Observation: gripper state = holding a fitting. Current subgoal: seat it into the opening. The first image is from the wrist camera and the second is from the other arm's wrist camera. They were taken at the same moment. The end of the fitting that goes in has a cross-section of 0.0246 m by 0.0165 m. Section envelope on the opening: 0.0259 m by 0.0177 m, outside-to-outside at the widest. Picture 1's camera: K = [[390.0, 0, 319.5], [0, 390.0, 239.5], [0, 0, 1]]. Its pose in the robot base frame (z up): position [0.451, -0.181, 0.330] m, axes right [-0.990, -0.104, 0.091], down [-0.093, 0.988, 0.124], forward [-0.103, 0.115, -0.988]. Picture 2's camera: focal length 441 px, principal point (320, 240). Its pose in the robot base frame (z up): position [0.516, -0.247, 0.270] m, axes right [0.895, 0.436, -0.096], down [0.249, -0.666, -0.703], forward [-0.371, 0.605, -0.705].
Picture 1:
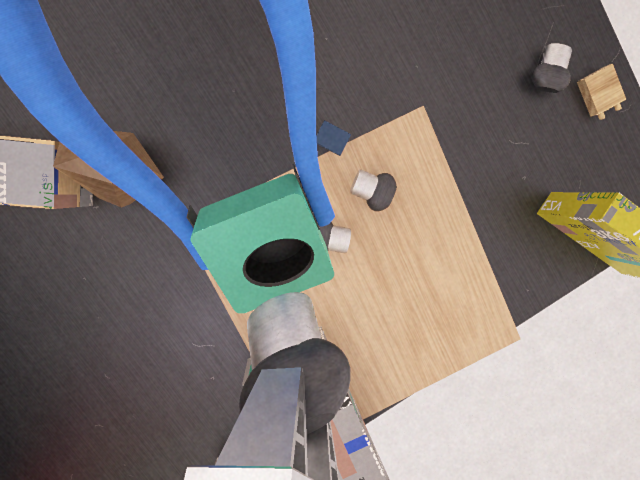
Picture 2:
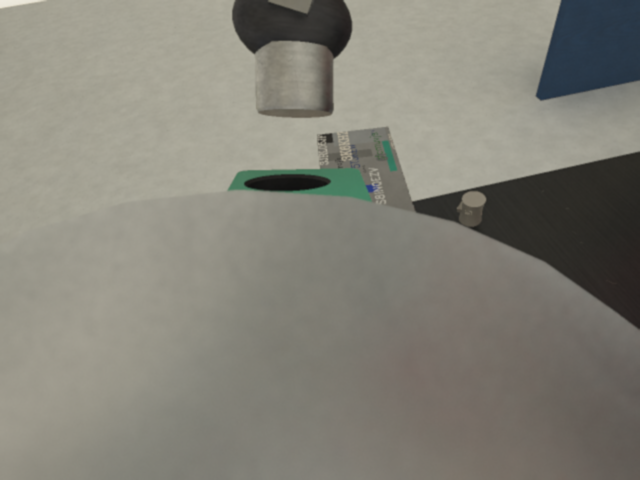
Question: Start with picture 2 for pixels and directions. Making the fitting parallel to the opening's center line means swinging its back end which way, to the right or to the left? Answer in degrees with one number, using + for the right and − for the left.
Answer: -1.4
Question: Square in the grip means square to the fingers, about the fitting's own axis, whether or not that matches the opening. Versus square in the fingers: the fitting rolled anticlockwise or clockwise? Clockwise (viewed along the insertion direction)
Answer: anticlockwise
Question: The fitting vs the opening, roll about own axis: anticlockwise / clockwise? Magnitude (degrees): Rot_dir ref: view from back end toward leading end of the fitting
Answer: anticlockwise, 16.2°
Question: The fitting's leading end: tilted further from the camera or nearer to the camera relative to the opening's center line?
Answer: nearer
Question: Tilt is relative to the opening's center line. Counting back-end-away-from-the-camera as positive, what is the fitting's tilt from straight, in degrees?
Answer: 17.5 degrees
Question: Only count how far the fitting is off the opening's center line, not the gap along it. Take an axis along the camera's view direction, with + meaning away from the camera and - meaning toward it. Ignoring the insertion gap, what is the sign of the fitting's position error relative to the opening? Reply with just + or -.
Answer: +
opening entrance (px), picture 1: (278, 263)
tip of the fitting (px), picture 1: (278, 311)
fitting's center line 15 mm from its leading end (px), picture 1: (286, 350)
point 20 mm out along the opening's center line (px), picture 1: (281, 295)
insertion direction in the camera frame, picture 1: [-0.14, -0.48, 0.87]
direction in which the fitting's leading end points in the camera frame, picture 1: [-0.22, -0.70, 0.68]
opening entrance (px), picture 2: (287, 182)
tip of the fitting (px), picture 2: (295, 113)
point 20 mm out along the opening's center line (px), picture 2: (284, 117)
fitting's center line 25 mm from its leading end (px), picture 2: (294, 29)
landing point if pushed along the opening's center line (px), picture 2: (297, 177)
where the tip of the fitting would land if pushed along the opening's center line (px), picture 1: (276, 277)
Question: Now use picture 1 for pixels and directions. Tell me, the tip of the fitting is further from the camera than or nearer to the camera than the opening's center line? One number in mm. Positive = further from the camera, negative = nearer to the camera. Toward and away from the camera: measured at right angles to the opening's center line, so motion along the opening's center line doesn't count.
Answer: 6
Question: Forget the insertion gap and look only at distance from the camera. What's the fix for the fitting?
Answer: Move it toward the camera.
